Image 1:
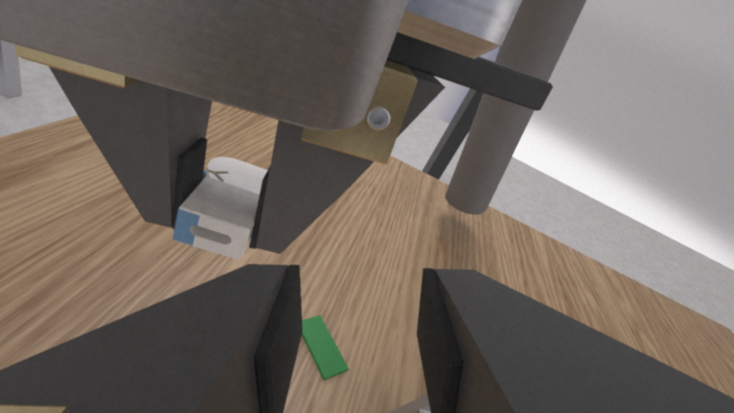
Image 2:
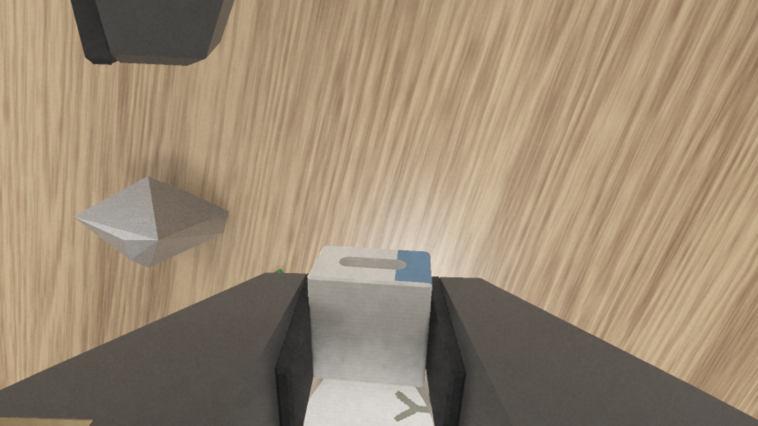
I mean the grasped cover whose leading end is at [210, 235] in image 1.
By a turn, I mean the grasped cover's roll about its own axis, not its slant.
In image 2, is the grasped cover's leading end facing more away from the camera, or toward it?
toward

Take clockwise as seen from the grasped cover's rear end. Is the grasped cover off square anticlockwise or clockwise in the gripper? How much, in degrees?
anticlockwise, 5°
